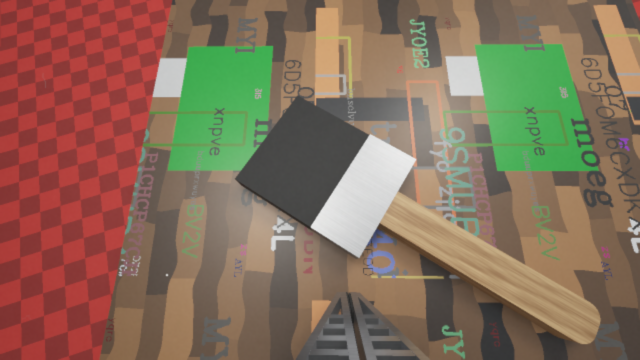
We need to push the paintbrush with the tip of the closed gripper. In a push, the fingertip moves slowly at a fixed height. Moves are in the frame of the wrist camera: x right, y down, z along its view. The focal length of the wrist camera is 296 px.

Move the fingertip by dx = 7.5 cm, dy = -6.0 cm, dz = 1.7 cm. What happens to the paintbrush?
It slides, and turns counterclockwise by about 40° (seen from above).

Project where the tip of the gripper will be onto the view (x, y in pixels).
[492, 165]

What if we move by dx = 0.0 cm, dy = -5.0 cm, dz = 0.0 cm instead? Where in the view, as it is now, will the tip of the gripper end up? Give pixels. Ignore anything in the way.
[348, 186]

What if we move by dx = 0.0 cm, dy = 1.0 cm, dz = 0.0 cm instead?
[348, 319]

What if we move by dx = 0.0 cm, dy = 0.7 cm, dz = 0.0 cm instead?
[348, 312]
